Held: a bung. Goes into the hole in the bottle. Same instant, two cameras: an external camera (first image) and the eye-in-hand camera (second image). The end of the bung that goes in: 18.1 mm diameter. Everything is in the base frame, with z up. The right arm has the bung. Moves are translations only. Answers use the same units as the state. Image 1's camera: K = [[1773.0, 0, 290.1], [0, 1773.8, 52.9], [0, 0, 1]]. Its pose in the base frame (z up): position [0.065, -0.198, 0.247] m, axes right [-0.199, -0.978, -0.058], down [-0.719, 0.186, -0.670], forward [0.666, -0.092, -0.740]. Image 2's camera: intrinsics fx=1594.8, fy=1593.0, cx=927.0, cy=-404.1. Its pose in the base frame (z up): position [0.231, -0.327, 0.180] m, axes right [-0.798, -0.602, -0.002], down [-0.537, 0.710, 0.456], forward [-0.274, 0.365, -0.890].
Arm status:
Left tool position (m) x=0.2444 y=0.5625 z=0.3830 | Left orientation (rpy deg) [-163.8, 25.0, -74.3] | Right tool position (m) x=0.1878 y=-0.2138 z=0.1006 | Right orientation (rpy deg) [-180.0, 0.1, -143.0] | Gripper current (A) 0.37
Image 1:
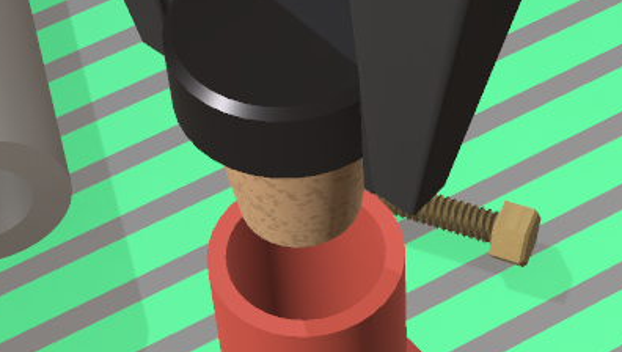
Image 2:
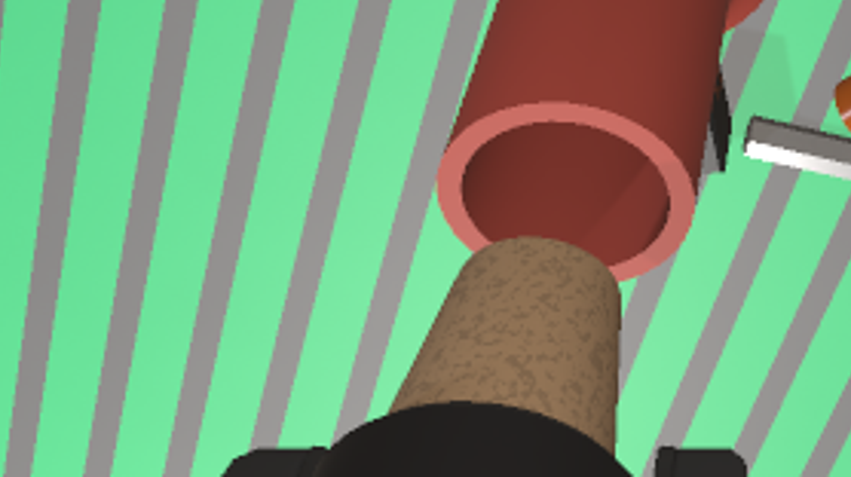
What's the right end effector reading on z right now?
0.1006
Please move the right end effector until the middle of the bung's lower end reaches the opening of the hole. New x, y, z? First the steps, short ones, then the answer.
Now at x=0.1878 y=-0.2138 z=0.1006
Move by x=-0.0002 y=0.0000 z=-0.0106
x: 0.1878 - 0.0002 = 0.1876
y: -0.2138 + 0.0000 = -0.2138
z: 0.1006 - 0.0106 = 0.0900
Answer: x=0.1876 y=-0.2138 z=0.0900
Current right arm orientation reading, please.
[-180.0, 0.1, -143.0]
